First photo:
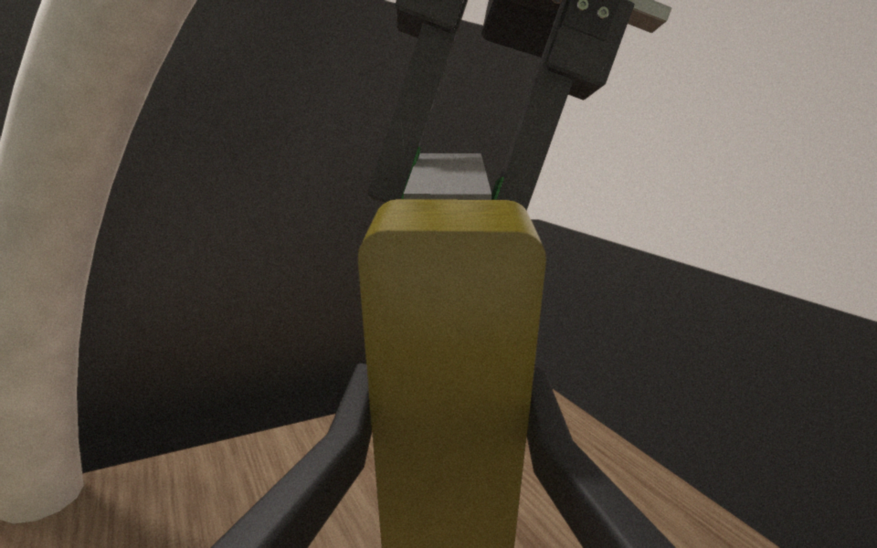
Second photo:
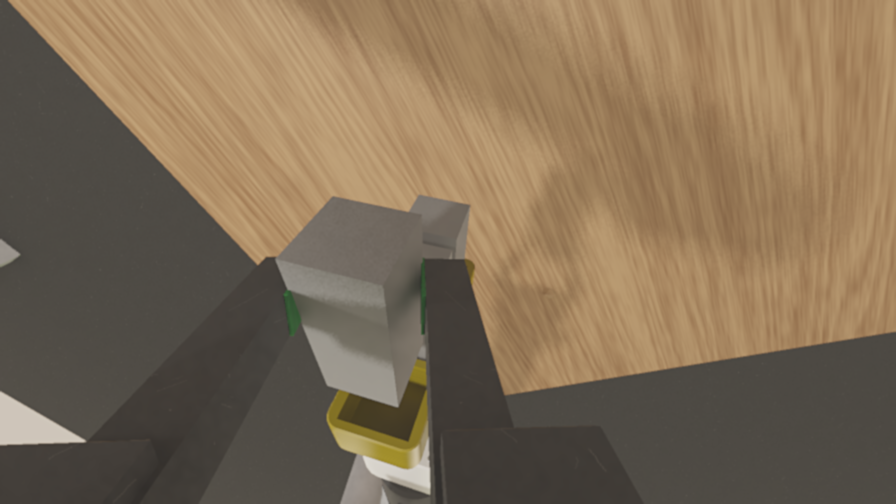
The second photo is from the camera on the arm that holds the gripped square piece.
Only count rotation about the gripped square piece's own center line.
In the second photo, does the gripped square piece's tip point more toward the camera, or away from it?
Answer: Away
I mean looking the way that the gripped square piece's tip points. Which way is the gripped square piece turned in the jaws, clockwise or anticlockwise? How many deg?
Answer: Clockwise, 19°
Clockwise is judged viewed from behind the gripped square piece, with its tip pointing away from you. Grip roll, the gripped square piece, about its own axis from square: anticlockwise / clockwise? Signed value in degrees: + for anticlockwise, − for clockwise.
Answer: -19
